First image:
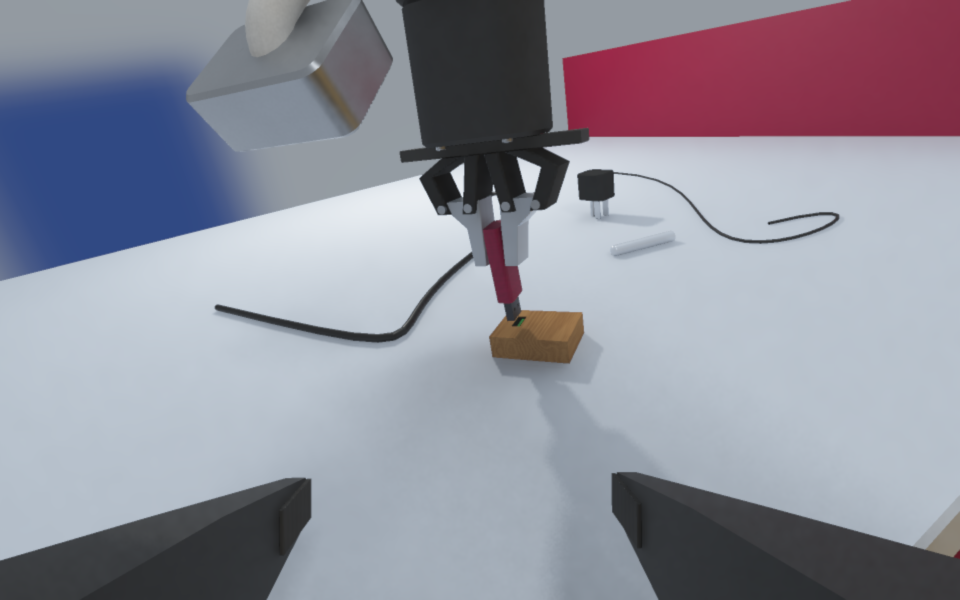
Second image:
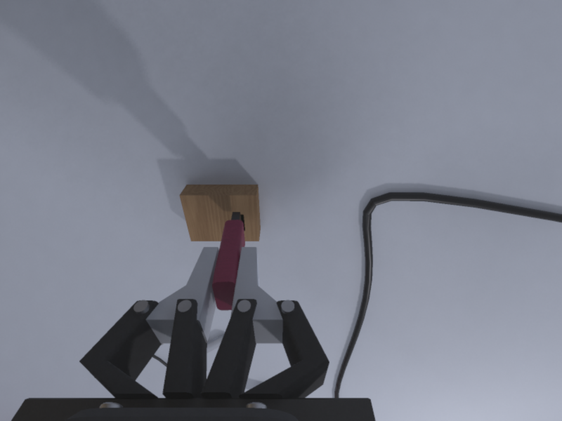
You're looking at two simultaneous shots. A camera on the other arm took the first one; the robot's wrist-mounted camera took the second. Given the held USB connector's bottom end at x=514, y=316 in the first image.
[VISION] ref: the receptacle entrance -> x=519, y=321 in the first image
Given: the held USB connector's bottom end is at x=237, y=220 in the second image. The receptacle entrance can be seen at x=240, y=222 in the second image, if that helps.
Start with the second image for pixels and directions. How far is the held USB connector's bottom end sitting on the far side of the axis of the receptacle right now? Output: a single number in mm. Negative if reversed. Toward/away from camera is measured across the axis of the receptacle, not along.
-6
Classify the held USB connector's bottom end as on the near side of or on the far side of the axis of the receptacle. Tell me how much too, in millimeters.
6 mm to the near side
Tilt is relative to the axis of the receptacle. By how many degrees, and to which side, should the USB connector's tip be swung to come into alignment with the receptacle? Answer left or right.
3 degrees, right
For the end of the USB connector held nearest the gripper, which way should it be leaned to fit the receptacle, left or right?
left
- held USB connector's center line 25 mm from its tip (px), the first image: x=506, y=274
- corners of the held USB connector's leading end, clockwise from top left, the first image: x=514, y=311, x=521, y=311, x=514, y=321, x=506, y=321
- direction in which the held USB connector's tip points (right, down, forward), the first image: [0.21, 0.91, 0.37]
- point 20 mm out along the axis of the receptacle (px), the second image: x=235, y=244
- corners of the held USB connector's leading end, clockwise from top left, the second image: x=232, y=211, x=240, y=211, x=242, y=228, x=234, y=228
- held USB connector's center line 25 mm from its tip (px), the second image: x=232, y=249
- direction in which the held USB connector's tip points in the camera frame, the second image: [-0.06, -0.55, 0.84]
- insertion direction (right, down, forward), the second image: [0.00, -0.55, 0.84]
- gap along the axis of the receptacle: 6 mm
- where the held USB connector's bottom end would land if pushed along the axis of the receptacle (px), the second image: x=238, y=214
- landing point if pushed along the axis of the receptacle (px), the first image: x=515, y=326
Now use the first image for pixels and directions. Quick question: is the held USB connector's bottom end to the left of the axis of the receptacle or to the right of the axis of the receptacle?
left
